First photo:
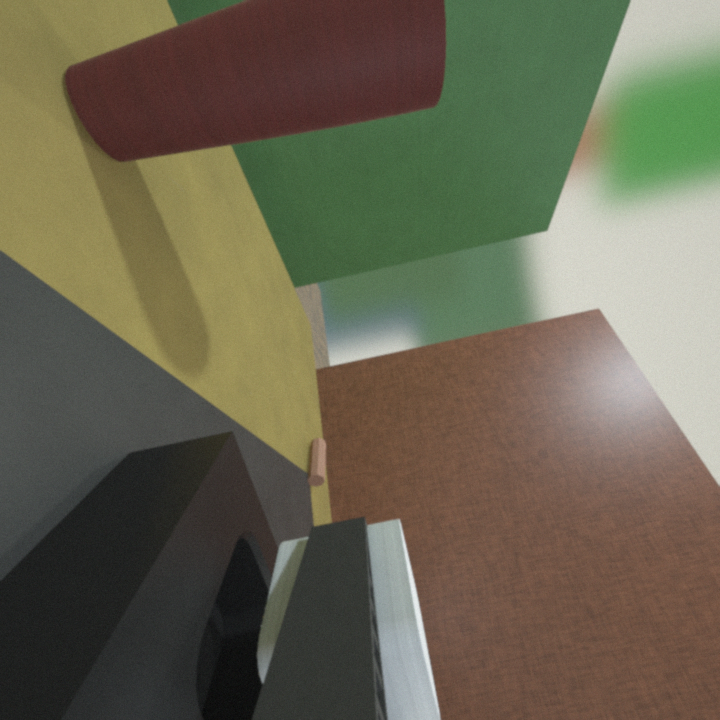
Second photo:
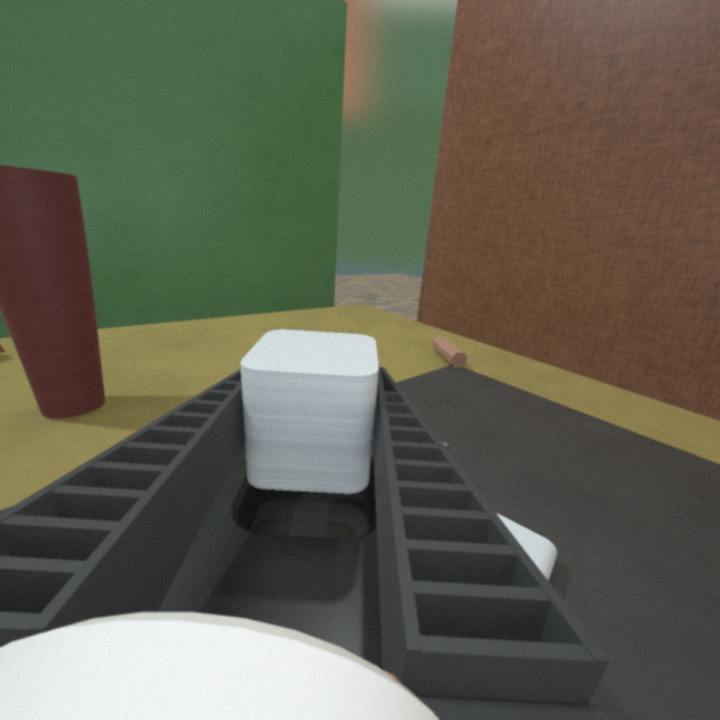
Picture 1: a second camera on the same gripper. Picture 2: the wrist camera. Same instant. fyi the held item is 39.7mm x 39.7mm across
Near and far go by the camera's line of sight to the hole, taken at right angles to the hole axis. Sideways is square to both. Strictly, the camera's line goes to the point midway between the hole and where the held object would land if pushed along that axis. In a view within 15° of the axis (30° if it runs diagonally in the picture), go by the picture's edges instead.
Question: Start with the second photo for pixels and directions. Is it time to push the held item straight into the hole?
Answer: Yes. It's lined up and straight, so slide it straight in.
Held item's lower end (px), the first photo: (289, 632)
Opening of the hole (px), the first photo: (250, 639)
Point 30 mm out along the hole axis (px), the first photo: (344, 622)
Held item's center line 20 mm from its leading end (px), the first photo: (352, 620)
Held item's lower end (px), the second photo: (313, 453)
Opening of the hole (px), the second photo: (312, 481)
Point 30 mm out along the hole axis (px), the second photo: (314, 411)
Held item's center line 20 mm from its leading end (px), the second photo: (314, 404)
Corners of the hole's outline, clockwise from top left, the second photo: (266, 442), (373, 448), (377, 535), (228, 527)
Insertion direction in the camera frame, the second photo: [-0.07, 0.93, 0.35]
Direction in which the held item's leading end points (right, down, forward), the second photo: [-0.06, 0.93, 0.35]
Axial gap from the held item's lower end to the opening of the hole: 12.6 mm
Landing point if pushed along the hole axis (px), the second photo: (312, 481)
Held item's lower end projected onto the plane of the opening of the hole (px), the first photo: (250, 639)
